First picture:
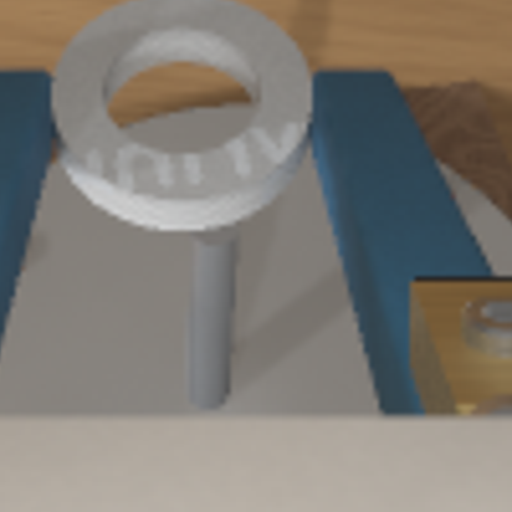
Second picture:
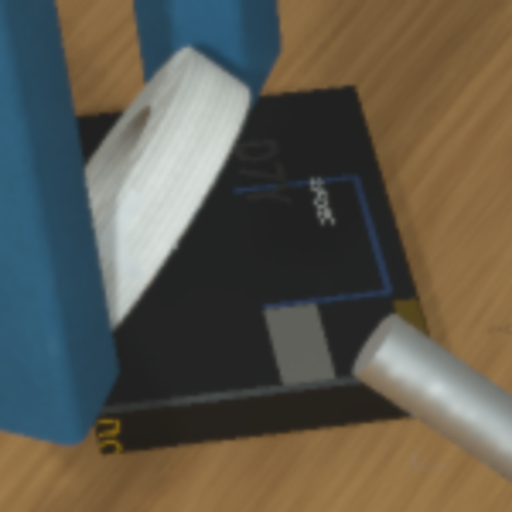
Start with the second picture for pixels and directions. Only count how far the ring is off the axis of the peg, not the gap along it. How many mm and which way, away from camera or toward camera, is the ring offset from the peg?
2.7 mm toward the camera.
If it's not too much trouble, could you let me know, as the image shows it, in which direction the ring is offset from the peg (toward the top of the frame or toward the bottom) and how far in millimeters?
Toward the bottom of the frame, 3.2 mm
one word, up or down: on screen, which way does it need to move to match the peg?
up
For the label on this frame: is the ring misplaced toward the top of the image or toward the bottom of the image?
Bottom
